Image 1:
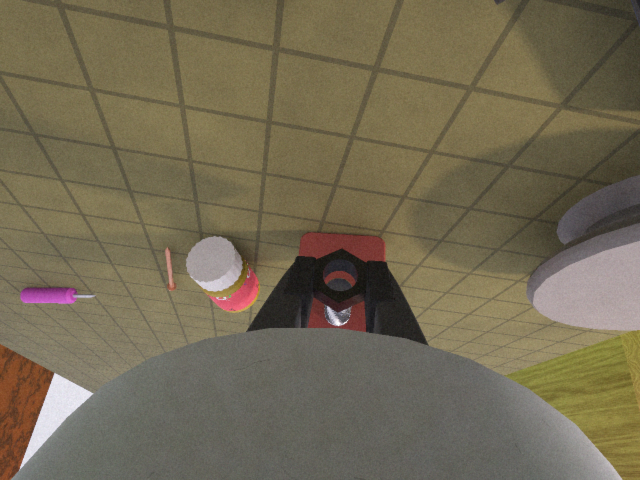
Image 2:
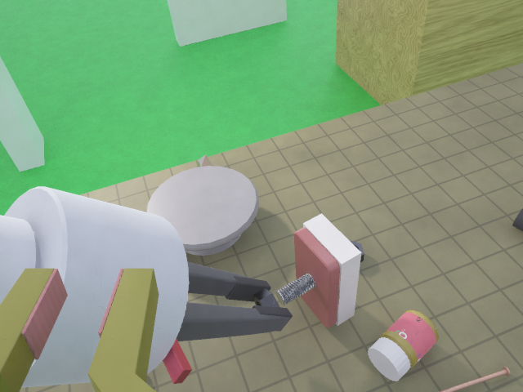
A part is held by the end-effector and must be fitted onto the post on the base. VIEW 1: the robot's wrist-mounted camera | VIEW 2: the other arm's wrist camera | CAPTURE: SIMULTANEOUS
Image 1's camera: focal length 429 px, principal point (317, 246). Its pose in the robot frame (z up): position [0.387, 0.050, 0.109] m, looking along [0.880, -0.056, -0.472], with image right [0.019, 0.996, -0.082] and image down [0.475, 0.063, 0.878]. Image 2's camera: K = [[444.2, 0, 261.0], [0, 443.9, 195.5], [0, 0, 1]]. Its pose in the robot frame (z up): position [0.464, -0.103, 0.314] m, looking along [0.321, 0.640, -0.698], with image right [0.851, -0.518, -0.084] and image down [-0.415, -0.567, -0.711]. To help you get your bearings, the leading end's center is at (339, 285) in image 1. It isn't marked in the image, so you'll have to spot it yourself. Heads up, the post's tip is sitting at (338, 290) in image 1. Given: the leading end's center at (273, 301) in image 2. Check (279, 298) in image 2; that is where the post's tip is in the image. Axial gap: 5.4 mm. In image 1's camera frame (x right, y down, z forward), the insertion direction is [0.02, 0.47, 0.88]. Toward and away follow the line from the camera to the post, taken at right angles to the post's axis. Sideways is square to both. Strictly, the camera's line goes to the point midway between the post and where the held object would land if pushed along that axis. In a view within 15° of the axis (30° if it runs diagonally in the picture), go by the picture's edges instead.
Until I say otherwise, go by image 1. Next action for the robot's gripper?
It's lined up and straight, so guide it straight on.
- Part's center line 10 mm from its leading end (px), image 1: (340, 275)
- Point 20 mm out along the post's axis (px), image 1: (340, 269)
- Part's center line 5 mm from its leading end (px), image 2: (267, 305)
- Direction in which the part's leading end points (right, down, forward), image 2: [0.85, -0.42, 0.32]
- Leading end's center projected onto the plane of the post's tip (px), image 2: (279, 298)
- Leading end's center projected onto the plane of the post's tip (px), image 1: (339, 291)
